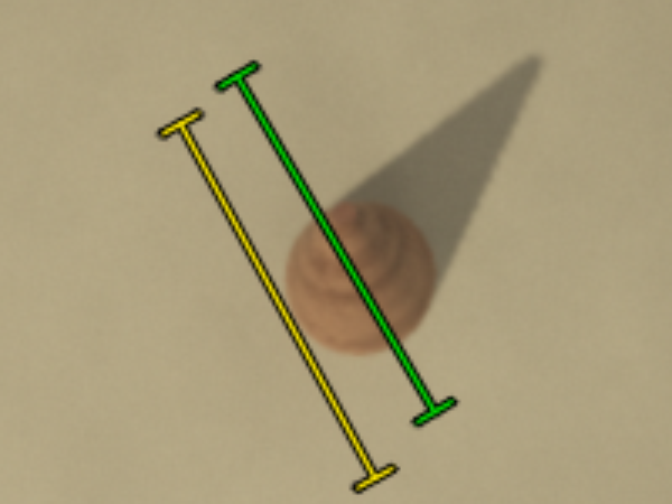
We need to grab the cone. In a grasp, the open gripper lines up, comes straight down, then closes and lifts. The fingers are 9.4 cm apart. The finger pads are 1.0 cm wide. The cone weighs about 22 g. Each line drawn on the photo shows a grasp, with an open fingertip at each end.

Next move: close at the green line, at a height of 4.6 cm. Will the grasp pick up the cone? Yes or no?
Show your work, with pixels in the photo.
Open fingertips: (237, 76) and (434, 411)
Way in: clear.
The fingers overlap it by 2.3 cm from their tips.
Width at the pads: 1.6 cm
Once gripped, the pads press on it about 15° from head-on.
Weight: about 22 g
Center of mass: (356, 261), 0.3 cm horizontally from the middle of where it's gripped
The pads can hold that.
Answer: Yes
